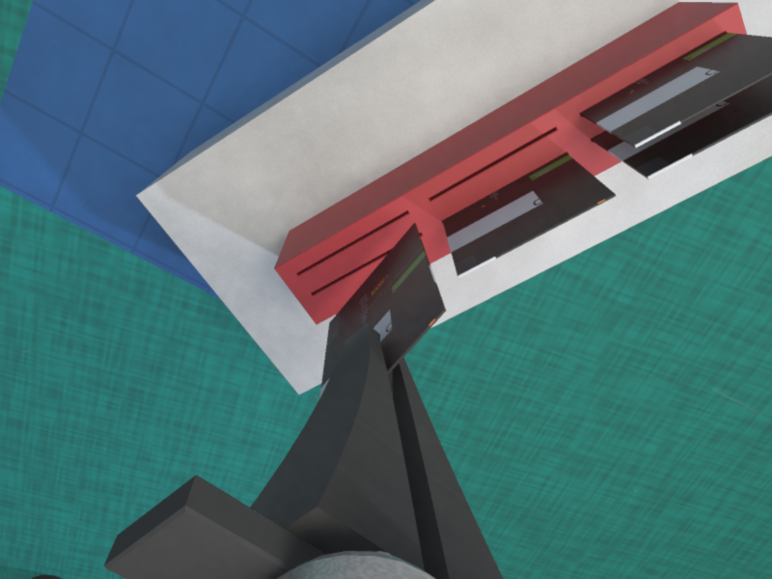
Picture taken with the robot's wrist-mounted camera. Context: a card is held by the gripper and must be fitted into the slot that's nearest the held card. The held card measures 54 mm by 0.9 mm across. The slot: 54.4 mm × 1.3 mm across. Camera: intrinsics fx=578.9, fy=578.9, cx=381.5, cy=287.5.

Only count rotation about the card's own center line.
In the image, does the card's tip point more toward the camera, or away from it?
away
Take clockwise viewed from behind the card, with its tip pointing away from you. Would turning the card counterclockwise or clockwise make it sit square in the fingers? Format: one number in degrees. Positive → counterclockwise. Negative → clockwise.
-6.6
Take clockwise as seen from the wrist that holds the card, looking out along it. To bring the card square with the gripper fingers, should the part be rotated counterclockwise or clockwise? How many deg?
clockwise, 6.6°
